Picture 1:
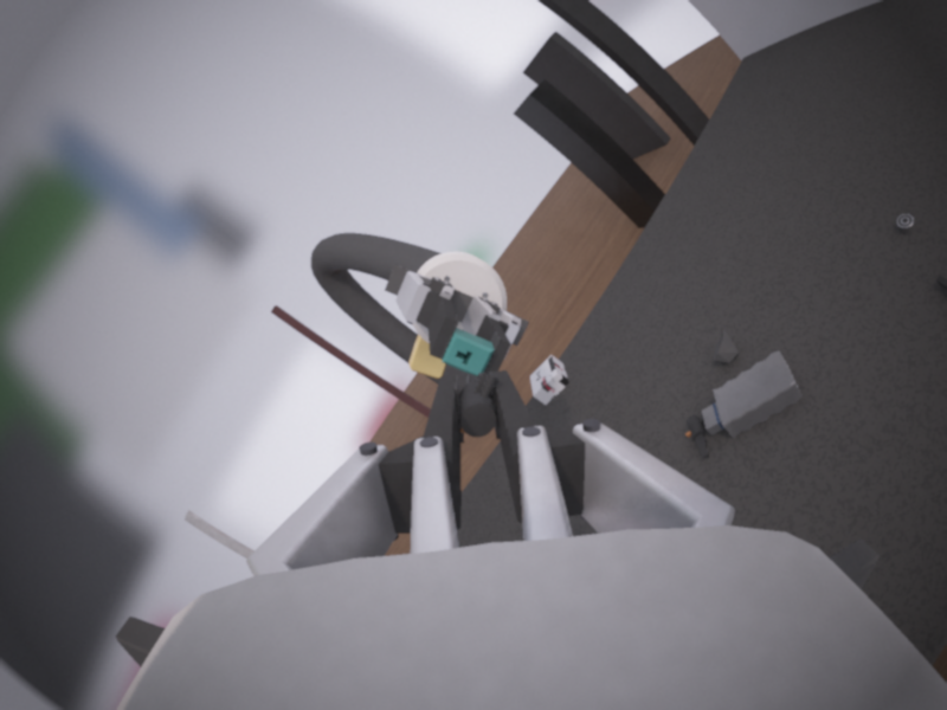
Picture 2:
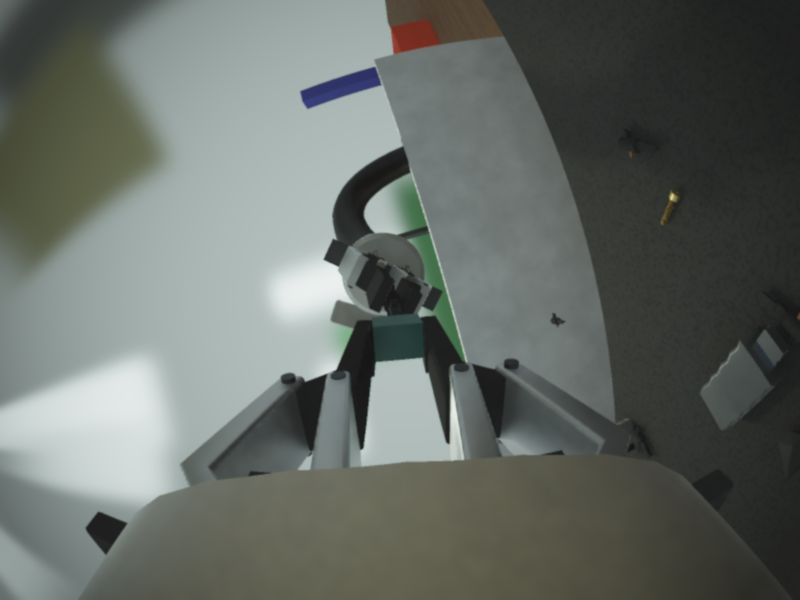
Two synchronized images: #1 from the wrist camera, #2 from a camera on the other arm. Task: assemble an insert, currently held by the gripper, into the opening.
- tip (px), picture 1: (473, 377)
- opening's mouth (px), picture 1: (463, 356)
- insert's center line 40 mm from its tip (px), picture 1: (477, 412)
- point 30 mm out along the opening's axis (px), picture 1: (463, 376)
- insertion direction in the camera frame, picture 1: [-0.05, -0.28, 0.96]
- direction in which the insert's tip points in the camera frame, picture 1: [-0.05, -0.25, 0.97]
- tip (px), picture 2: (396, 313)
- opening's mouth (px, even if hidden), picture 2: (391, 329)
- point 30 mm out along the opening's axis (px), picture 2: (387, 312)
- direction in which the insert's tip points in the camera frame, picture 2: [0.12, 0.20, -0.97]
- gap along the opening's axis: 2.6 cm
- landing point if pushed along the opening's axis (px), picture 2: (401, 328)
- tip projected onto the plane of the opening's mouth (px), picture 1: (472, 360)
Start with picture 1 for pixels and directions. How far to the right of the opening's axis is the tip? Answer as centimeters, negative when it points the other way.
0.4
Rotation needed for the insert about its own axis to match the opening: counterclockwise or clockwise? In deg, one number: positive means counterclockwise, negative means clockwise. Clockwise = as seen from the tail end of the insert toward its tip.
-2.7
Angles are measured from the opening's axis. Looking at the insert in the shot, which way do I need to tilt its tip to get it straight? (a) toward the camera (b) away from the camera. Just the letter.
a
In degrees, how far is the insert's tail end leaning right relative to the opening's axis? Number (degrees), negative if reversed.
0.0
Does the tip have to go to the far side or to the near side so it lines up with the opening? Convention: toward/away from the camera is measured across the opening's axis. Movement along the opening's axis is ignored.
near side
